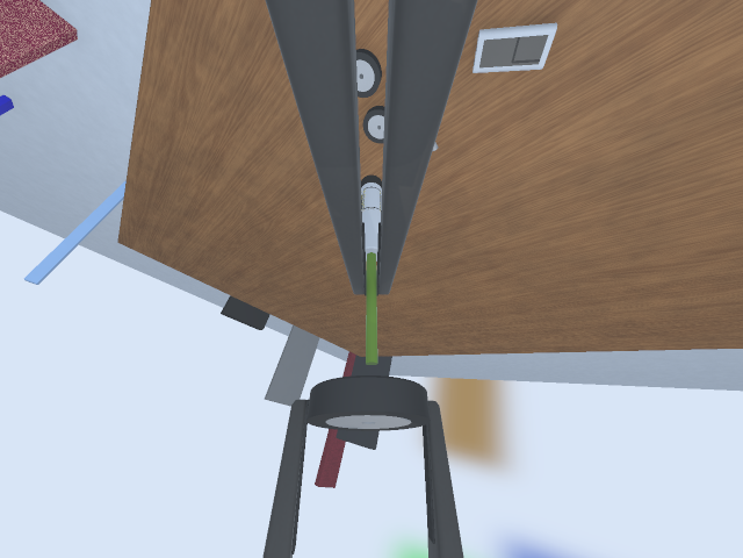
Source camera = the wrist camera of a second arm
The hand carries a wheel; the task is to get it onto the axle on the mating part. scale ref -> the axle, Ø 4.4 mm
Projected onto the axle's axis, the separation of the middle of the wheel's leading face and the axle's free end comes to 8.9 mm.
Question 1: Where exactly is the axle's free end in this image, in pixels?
(371, 363)
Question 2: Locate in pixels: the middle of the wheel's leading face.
(368, 392)
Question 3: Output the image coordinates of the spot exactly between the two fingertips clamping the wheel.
(367, 400)
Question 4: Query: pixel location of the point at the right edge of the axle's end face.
(377, 363)
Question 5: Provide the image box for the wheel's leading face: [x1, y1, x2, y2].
[311, 374, 426, 404]
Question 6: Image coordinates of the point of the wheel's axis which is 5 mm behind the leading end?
(368, 407)
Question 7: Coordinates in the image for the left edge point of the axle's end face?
(365, 363)
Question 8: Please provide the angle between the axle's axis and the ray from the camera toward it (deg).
77°
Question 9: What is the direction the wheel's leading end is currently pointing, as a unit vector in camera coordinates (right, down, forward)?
[0.00, -0.80, 0.60]
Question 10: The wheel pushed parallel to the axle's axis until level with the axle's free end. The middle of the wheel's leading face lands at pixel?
(368, 366)
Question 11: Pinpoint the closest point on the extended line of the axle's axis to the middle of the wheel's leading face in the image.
(371, 390)
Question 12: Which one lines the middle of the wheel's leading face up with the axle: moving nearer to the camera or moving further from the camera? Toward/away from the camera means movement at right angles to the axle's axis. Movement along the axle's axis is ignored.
nearer
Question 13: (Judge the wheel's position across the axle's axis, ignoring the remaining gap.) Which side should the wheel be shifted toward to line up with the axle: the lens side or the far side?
the lens side
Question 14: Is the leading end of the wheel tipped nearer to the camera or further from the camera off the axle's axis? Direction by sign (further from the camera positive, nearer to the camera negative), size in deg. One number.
5
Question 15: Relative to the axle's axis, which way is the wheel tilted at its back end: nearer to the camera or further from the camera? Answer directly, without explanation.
nearer
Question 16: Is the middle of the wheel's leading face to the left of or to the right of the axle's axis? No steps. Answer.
left
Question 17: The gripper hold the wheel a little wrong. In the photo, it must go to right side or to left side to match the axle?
Right side
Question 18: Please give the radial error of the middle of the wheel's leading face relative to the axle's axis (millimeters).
3.6 mm
